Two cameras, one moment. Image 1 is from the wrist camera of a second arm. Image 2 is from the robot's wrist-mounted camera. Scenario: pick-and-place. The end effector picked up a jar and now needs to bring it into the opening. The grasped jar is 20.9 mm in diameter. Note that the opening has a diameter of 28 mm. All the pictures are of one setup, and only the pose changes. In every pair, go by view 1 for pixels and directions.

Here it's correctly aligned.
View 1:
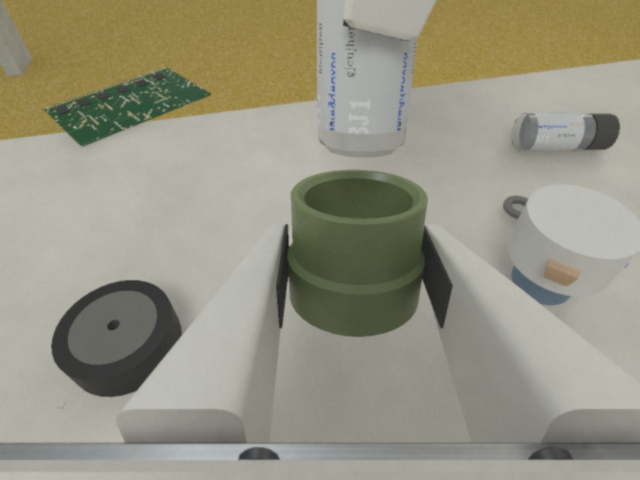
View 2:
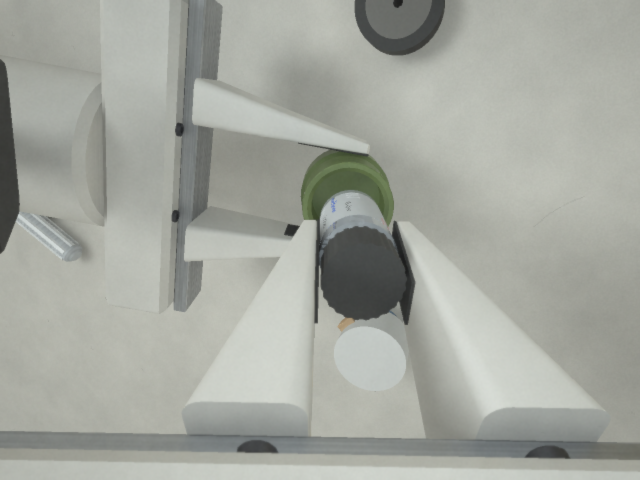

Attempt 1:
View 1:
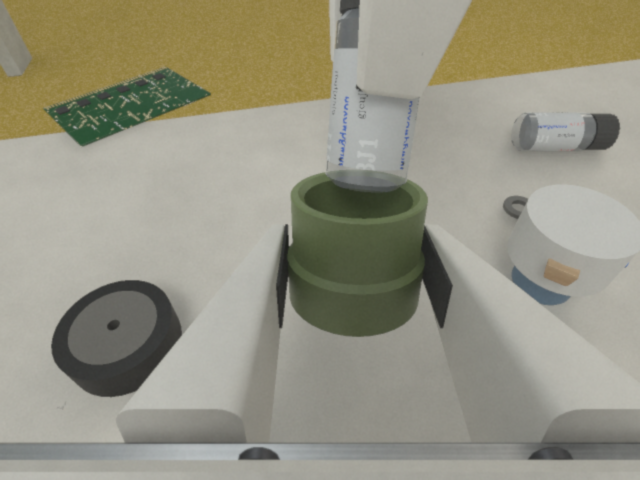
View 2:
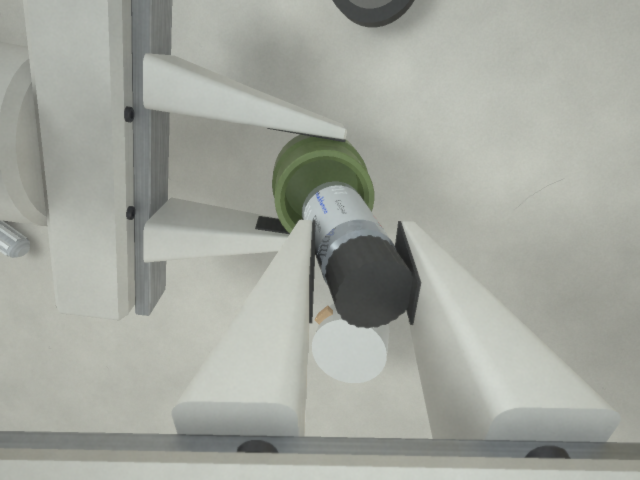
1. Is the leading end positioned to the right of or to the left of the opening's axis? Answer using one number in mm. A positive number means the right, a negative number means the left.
1.6

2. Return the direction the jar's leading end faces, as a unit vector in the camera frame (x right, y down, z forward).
[-0.07, 0.92, 0.38]
